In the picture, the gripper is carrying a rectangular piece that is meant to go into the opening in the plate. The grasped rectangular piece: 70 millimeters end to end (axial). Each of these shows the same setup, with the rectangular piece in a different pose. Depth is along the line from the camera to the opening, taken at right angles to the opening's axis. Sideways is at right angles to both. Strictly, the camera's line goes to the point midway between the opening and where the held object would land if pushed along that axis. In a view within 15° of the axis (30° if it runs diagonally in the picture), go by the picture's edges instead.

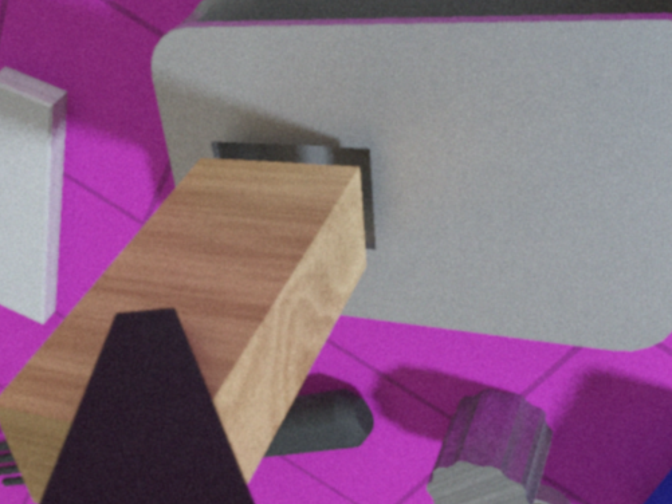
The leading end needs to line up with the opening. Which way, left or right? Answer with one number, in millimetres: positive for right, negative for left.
0
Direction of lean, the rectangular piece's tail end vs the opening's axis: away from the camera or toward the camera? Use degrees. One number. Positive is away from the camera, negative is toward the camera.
0.1
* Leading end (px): (283, 212)
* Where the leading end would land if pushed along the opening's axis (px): (294, 195)
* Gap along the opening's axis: 6 mm

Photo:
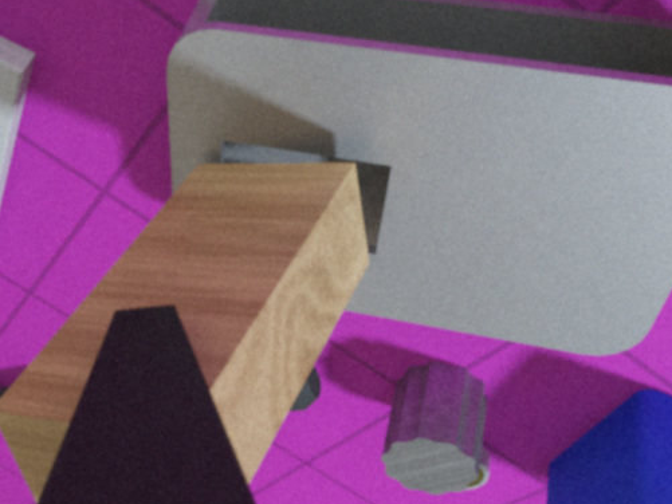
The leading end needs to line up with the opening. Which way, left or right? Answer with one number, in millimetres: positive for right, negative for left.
2
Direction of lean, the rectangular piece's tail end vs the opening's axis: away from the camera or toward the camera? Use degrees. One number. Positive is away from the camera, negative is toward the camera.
-3.8
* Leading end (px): (283, 213)
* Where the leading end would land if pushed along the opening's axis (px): (288, 197)
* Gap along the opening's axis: 5 mm

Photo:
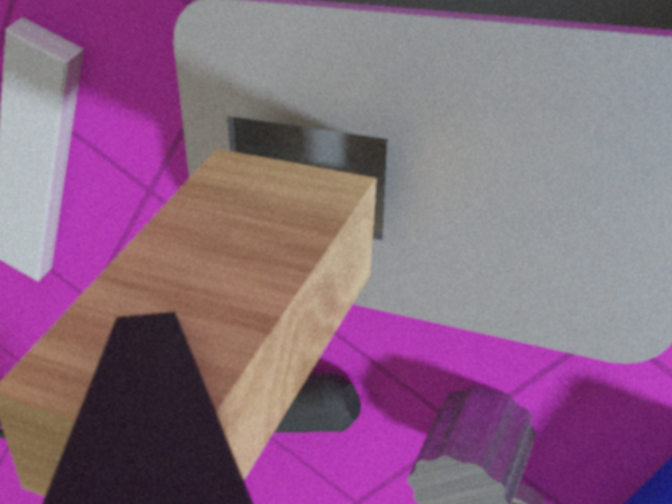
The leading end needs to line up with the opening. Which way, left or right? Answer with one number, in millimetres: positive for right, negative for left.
-2
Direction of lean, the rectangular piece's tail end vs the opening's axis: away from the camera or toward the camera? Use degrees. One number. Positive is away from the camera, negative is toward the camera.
0.0
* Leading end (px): (293, 212)
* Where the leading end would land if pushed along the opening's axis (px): (310, 190)
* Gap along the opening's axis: 8 mm

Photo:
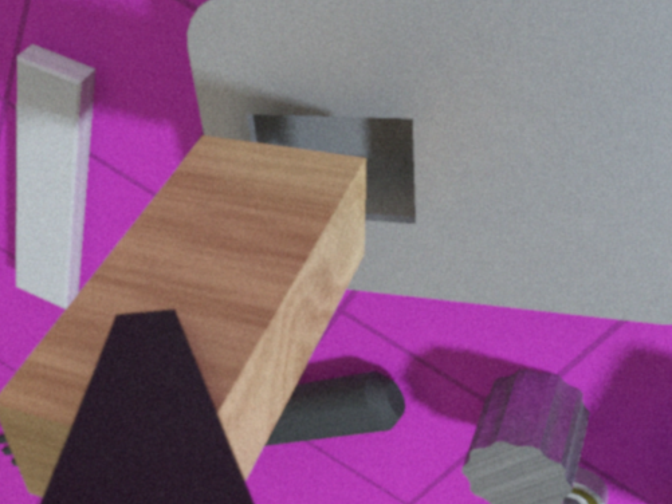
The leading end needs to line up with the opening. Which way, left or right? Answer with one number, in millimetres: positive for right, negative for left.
5
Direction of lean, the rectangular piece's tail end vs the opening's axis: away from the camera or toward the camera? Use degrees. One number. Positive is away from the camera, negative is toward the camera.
3.2
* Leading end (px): (284, 195)
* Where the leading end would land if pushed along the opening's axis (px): (302, 168)
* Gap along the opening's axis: 10 mm

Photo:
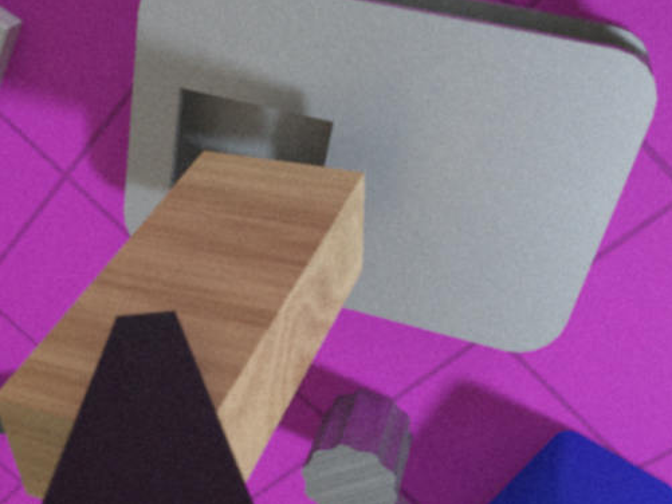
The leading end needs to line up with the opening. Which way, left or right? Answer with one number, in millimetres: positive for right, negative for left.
-12
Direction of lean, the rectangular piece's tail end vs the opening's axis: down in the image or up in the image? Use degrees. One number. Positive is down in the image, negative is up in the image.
10.7
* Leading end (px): (283, 210)
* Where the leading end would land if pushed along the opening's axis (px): (302, 182)
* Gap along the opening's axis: 15 mm

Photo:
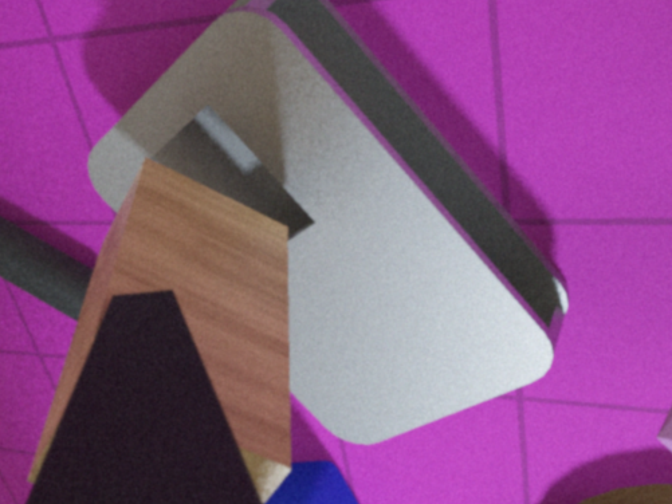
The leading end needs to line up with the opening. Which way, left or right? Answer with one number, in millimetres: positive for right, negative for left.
0
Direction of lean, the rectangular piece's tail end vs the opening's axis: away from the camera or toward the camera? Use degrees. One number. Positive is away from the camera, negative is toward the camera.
-18.2
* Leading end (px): (193, 235)
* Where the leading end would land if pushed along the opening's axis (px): (220, 200)
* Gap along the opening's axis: 13 mm

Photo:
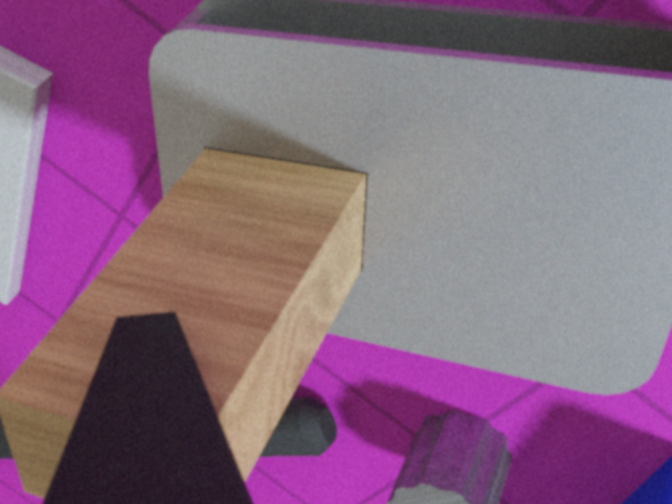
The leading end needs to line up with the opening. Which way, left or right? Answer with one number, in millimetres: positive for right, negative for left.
0
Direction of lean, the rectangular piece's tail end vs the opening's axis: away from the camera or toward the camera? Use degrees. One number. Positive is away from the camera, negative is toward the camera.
0.0
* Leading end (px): (283, 210)
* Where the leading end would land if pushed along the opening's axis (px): (283, 209)
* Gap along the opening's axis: 0 mm

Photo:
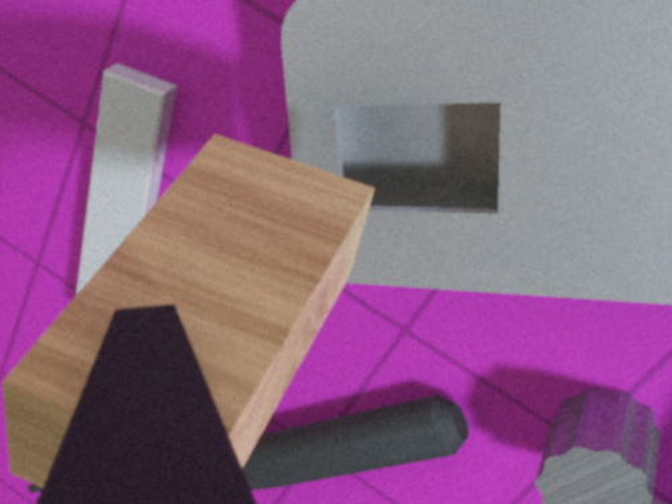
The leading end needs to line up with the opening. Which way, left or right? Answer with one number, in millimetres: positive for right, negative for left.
18
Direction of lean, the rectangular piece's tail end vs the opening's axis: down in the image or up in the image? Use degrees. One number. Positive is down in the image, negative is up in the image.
9.7
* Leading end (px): (283, 207)
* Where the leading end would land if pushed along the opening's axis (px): (324, 165)
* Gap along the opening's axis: 23 mm
